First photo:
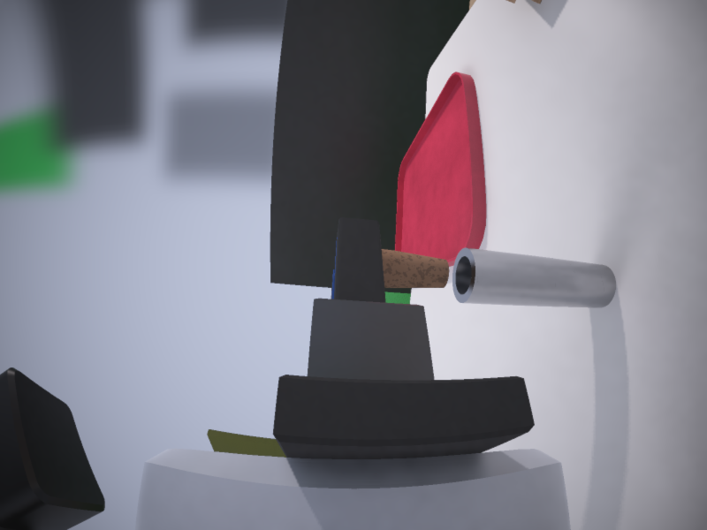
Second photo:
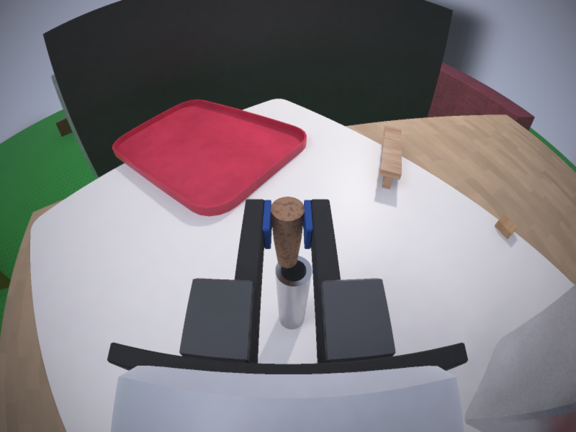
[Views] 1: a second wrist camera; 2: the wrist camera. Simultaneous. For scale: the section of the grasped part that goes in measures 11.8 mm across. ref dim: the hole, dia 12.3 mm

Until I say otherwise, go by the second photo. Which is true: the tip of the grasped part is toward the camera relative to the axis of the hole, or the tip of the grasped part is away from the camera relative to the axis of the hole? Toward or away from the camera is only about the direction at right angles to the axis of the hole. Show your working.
The second photo: tip at (287, 259), hole at (293, 270)
The first photo: tip at (443, 273), hole at (463, 275)
Let g be the gap along the axis, d the offset away from the second photo's camera, and s the offset to the right in the second photo
s ≈ -3.1 mm
In the second photo it looks 4.9 mm out along the axis: 0.51 g + 0.86 d + 0.02 s = 4.9
In the first photo it looks 6.4 mm out along the axis: 0.91 g + 0.27 d - 0.32 s = 6.4
Solving: g = 5.1 mm, d = 2.7 mm
=> away

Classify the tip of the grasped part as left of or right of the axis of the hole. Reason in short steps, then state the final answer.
Tip at (287, 259), hole at (293, 270)
Gap along the axis ≈ 5.1 mm
Pushed straight in, it lands at (287, 265)
Its miss has a component of 6.4 px left
Scale that way ≈ 2.08 px/mm
Offset = 6.4 / 2.08 = 3.1 mm
=> left

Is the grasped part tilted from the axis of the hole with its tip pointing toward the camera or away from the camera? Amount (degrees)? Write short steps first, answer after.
If it were straight, the grasped part would be seen about 33° from end-on
It's seen about 33° from end-on
Its rear end leans 33 - 33 = 0°
=> 0°
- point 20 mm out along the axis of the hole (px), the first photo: (403, 270)
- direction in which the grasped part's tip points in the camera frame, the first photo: [0.99, 0.09, 0.08]
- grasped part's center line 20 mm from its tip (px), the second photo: (287, 232)
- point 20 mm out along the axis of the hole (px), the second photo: (294, 245)
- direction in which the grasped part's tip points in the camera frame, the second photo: [-0.01, 0.68, 0.74]
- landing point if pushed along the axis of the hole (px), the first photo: (457, 274)
